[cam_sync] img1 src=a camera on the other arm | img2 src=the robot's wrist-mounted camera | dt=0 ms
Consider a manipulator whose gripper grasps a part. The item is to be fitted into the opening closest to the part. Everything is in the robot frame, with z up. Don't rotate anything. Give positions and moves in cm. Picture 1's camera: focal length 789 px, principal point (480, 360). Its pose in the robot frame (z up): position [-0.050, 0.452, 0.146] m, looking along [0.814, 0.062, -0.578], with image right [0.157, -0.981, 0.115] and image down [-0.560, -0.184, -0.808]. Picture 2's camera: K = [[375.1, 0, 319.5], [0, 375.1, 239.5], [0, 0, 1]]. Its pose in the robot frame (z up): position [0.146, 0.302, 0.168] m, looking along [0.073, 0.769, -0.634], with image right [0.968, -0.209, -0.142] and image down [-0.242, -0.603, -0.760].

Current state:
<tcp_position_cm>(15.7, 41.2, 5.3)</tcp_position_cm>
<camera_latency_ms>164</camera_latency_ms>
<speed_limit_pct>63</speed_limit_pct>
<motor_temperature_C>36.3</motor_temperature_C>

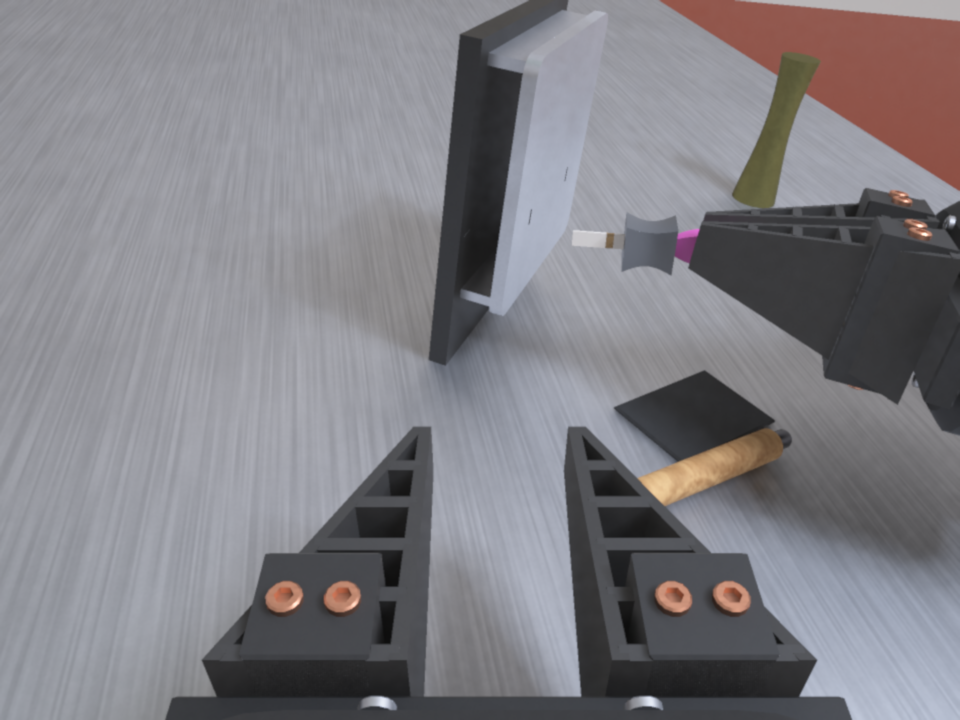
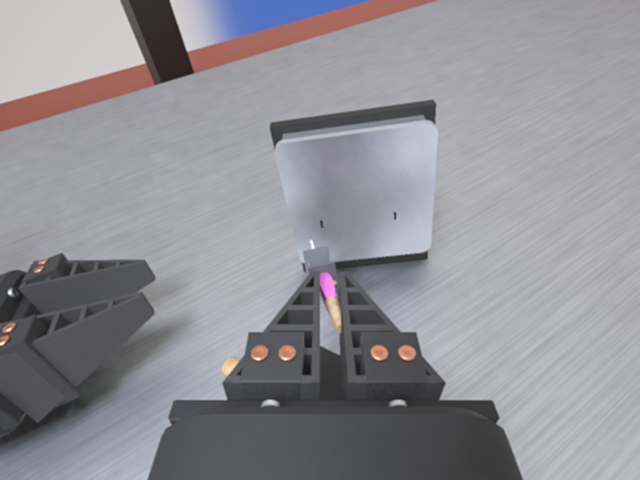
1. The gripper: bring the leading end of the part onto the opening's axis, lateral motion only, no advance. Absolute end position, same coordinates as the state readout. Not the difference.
(16.2, 41.1, 5.3)
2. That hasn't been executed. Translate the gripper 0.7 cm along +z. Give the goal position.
(15.7, 41.2, 6.0)
